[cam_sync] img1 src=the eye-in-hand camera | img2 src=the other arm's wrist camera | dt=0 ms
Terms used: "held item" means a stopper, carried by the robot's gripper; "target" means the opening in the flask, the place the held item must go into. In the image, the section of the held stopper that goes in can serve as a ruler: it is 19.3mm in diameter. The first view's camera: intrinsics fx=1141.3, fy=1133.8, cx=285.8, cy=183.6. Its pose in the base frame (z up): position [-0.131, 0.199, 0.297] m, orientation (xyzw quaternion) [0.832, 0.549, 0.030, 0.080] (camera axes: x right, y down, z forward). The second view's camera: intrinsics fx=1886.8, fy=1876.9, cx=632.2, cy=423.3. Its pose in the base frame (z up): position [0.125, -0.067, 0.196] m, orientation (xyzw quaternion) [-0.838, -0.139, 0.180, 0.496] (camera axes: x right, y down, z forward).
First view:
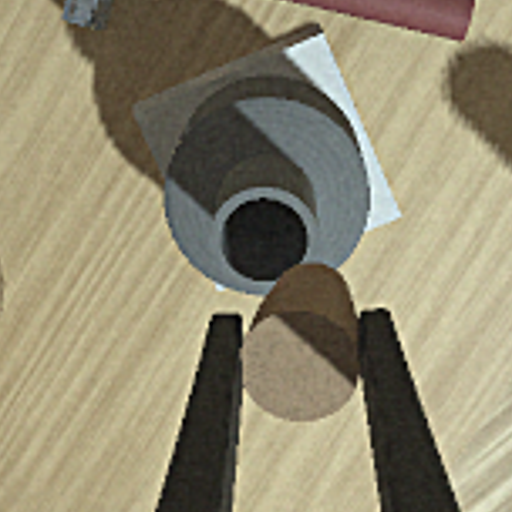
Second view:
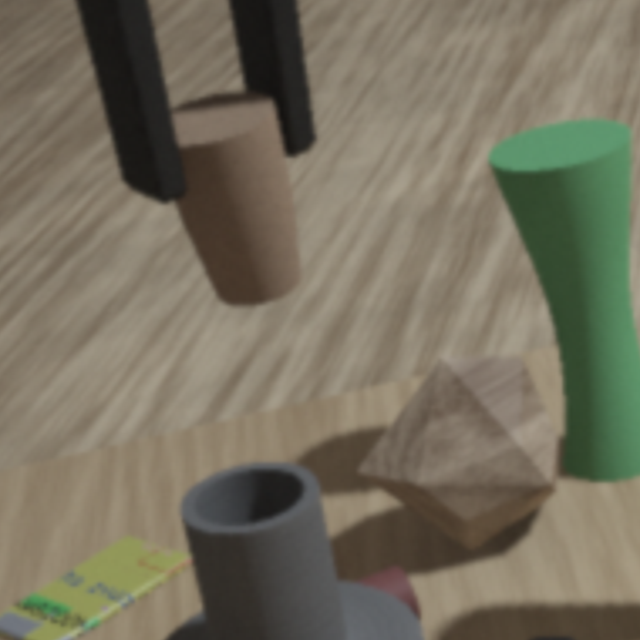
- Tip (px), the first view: (312, 298)
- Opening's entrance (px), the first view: (264, 240)
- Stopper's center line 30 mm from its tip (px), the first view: (300, 362)
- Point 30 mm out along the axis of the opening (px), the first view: (261, 284)
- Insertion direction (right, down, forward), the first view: [0.00, -0.25, 0.97]
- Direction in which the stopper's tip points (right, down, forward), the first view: [0.09, -0.27, 0.96]
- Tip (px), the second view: (259, 285)
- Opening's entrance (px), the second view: (249, 496)
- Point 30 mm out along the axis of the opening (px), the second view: (218, 348)
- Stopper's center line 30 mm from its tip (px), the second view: (215, 127)
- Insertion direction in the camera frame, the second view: [0.08, 0.87, 0.48]
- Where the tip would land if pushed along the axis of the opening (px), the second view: (296, 474)
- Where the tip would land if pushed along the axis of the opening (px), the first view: (308, 239)

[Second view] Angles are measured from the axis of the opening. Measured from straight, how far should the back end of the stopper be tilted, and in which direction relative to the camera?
3.5°, away from the camera

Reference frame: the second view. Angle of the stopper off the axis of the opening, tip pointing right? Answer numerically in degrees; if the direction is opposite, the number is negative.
4.1

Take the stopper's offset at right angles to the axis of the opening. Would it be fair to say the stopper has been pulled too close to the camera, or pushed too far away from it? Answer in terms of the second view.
pushed

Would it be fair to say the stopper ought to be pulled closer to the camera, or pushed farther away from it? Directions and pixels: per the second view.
pulled

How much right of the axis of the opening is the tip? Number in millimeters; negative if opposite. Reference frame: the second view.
9

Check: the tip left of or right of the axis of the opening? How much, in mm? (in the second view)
Right, 9 mm

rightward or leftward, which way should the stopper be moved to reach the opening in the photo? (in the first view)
leftward

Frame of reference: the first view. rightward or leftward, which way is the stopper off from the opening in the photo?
rightward
